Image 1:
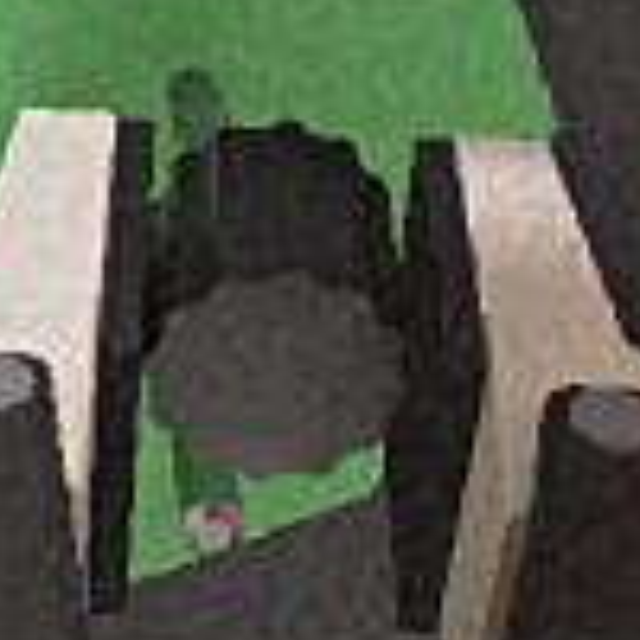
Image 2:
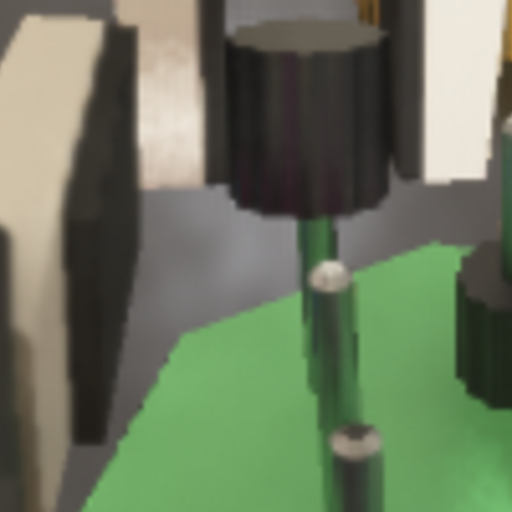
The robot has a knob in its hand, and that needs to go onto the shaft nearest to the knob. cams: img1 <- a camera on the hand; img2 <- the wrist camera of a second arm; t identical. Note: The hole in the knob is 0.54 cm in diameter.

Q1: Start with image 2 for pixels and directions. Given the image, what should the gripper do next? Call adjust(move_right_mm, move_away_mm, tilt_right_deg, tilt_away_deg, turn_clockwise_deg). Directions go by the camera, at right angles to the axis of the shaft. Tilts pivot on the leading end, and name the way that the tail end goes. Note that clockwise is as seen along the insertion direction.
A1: adjust(1.9, 3.1, -3, -18, 0)
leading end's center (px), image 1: (272, 222)
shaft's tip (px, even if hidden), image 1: (226, 215)
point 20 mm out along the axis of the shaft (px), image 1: (250, 301)
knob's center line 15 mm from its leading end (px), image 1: (275, 360)
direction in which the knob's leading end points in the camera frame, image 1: [0.06, -0.60, 0.80]
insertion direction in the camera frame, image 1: [-0.01, -0.33, 0.94]
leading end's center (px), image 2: (308, 196)
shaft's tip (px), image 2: (330, 268)
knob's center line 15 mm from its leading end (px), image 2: (306, 54)
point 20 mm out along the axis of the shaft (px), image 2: (321, 115)
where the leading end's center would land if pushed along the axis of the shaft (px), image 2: (314, 286)
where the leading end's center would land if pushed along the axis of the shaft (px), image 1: (255, 176)
